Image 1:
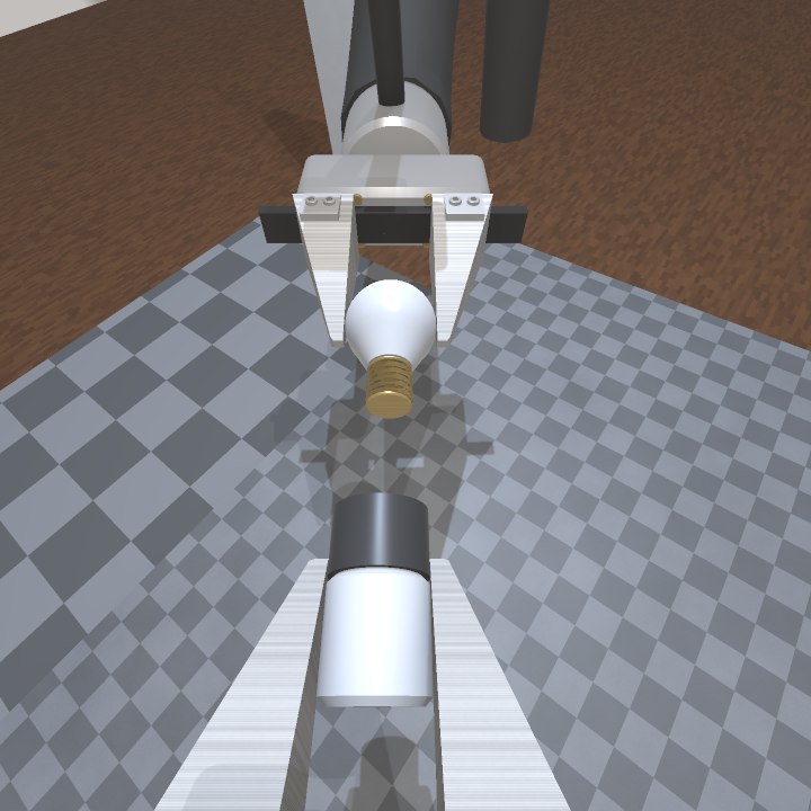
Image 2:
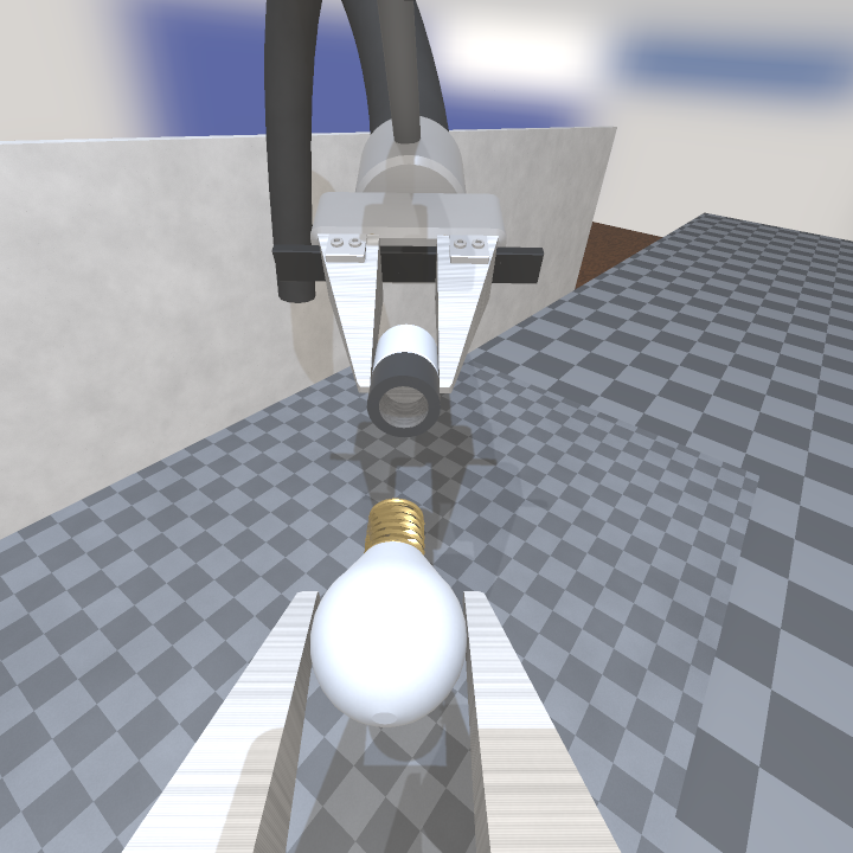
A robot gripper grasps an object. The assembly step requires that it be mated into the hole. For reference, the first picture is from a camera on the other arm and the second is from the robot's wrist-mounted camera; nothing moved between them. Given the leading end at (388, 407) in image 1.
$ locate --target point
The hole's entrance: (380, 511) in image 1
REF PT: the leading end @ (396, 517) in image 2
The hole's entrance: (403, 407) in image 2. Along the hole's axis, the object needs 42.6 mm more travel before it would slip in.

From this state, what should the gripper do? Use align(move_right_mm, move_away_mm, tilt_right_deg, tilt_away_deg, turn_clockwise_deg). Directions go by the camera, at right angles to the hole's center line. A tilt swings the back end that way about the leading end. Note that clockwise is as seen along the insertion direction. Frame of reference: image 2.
align(0.3, -11.5, 0, 0, 0)
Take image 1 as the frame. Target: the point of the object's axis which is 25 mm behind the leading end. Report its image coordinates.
(390, 352)
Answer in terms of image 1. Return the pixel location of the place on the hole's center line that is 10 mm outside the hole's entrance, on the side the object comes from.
(382, 478)
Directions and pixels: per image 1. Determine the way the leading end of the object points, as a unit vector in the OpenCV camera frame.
[0.00, 0.83, -0.56]
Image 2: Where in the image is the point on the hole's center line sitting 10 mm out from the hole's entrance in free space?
(402, 423)
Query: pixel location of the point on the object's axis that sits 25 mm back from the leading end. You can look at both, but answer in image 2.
(392, 587)
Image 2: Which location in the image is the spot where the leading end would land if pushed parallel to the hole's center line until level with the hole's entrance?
(401, 433)
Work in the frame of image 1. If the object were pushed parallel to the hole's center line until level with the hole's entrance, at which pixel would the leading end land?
(386, 525)
